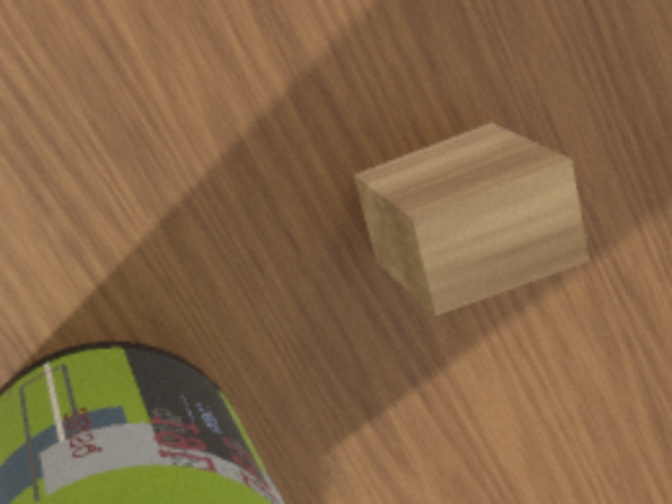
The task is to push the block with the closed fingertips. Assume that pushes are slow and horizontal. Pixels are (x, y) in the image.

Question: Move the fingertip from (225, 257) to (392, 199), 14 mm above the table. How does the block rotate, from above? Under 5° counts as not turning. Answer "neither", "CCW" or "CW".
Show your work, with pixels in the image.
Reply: In the image, it goes mostly right.
The center of mass is at (464, 215). Projected to the push's height, it's at (458, 211).
The push's line passes above the center of mass.
Pushing right, above the center of mass, turns it clockwise.
Answer: CW
